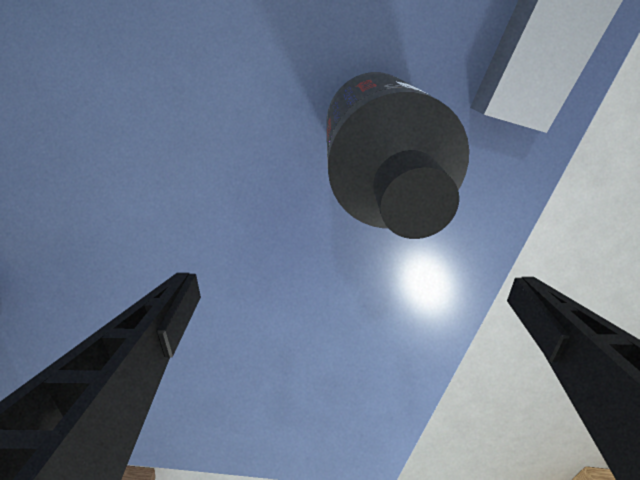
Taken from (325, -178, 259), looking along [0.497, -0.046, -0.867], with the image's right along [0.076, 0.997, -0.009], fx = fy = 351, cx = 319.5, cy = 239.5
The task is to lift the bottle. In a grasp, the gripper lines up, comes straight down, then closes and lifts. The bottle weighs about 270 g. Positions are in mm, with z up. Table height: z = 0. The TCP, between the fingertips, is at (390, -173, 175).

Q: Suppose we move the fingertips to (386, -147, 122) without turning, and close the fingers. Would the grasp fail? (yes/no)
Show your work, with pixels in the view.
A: Open fingertips: (294, 197) and (516, 199)
Their height above the table: 122 mm
Way in: clear.
The fingers overlap it by 21 mm from their tips.
Width at the pads: 27 mm
Once gripped, the pads press on it about 10° from head-on.
Weight: about 270 g
Center of mass: (384, 143), 6 mm horizontally from the middle of where it's gripped
The pads can hold that.
Answer: no

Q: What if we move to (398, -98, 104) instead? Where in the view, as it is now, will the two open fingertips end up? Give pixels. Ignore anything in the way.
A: (403, 198) and (599, 200)

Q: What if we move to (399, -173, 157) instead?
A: (220, 274) and (482, 277)
